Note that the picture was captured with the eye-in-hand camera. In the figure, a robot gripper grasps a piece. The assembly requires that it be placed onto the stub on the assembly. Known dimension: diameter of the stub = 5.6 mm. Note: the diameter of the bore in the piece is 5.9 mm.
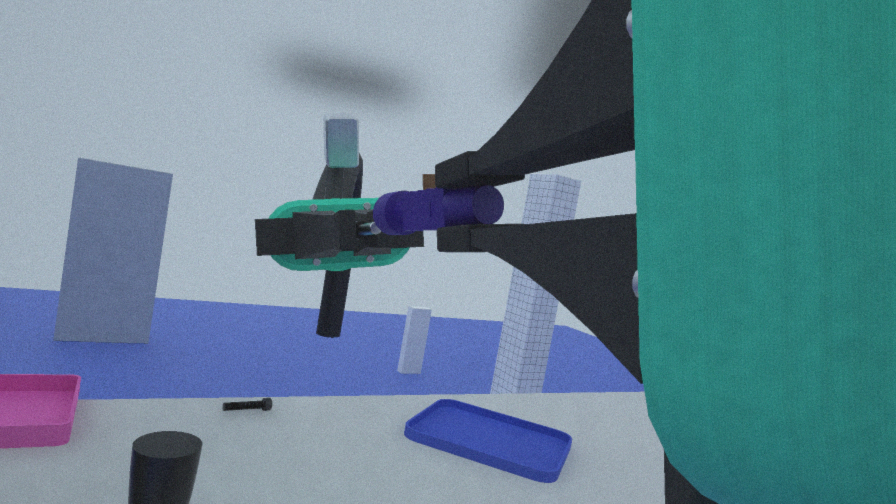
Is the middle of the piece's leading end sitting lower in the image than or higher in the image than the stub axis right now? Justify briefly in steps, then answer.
Leading end at (392, 213), stub at (375, 227)
Gap along the axis ≈ 29.6 mm
Pushed straight on, it lands at (374, 217)
Its miss has a component of 10.3 px toward the top of the picture
Scale that way ≈ 2.27 px/mm
Offset = 10.3 / 2.27 = 4.5 mm
Answer: Higher
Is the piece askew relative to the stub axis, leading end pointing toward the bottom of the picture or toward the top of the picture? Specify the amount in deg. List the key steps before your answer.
Leading end at (392, 213)
50 mm back along its center line: (460, 207)
If it were straight, that would be at (433, 204)
The difference has a component of 1.9 px toward the bottom of the picture
At about 3.2 px/mm, that's 1.9 / 3.2 = 0.6 mm
Its back end leans asin(0.6 / 50) = 1° that way, so its leading end points toward the top of the picture
Answer: Up, 1°
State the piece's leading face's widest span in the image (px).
42 px
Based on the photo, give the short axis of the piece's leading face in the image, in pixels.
38 px
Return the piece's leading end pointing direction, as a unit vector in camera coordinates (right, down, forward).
[-0.51, -0.02, 0.86]
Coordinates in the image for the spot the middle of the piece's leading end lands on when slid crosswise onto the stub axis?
(393, 225)
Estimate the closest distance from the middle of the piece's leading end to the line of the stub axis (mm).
4.5 mm
